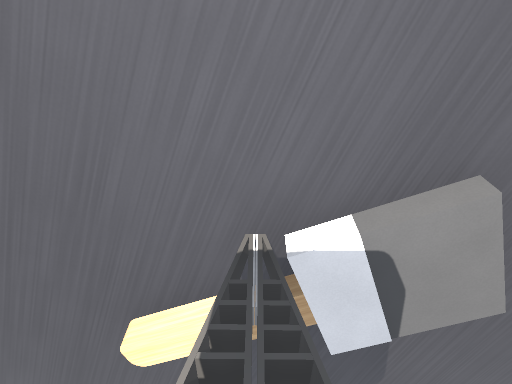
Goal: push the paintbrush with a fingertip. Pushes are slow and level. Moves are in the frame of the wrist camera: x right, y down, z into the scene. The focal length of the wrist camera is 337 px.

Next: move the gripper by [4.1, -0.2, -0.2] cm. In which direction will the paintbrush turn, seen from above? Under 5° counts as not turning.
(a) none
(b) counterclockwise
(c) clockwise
c

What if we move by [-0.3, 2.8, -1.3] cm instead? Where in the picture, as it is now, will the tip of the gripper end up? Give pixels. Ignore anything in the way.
[247, 333]
